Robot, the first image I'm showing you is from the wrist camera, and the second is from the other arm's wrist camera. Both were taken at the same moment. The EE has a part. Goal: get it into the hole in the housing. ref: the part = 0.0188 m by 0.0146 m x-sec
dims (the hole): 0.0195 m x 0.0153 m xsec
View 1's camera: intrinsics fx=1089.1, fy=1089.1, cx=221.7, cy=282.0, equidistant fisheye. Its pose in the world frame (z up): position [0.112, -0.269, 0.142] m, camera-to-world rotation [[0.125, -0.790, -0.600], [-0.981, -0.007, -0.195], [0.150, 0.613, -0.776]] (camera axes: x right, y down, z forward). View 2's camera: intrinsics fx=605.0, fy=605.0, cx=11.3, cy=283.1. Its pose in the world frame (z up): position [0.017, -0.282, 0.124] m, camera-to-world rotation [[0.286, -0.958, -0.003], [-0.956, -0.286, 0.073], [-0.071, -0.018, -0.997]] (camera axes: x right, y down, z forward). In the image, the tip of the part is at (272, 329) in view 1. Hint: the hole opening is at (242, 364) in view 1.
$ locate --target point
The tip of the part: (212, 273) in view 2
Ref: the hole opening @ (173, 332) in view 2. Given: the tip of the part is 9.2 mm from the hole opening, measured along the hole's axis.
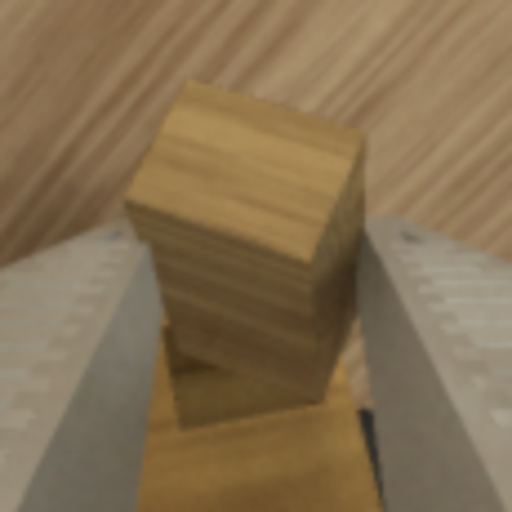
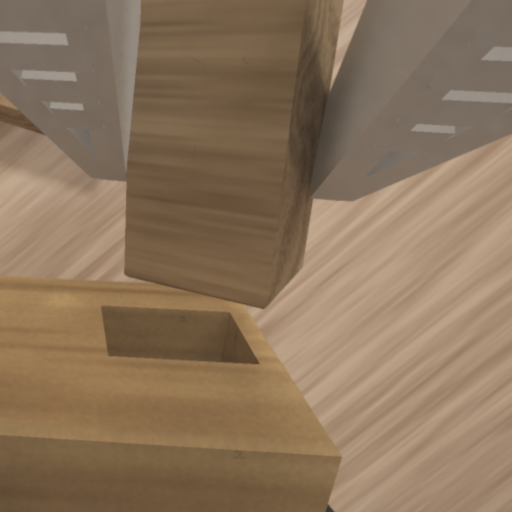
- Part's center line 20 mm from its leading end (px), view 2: (225, 123)
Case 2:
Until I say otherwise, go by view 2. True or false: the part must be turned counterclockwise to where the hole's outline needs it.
True
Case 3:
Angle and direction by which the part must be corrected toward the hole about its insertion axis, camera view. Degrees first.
35° counterclockwise
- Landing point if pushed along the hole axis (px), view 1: (271, 357)
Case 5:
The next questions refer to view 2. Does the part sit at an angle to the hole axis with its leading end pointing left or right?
Right
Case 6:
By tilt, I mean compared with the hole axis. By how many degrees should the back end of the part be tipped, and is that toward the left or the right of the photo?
4°, toward the right.
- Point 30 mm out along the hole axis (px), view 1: (237, 260)
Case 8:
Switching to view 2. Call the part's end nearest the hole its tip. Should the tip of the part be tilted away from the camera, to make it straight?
No
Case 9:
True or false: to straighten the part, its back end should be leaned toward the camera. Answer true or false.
false
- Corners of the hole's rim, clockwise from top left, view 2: (100, 305), (229, 312), (260, 364), (108, 356)
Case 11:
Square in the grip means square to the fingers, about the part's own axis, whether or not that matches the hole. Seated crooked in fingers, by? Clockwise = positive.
+23°
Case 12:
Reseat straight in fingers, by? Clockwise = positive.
-23°
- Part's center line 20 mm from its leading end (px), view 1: (260, 259)
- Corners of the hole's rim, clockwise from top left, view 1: (160, 327), (300, 299), (326, 401), (180, 431)
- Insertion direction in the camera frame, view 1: [0.03, 0.44, 0.90]
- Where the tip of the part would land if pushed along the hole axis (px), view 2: (202, 333)
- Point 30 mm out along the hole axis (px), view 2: (205, 114)
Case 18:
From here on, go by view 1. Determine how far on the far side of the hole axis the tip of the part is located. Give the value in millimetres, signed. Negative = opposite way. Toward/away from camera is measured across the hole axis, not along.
1.0
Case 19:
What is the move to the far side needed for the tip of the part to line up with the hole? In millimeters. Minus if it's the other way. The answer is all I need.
-1.0
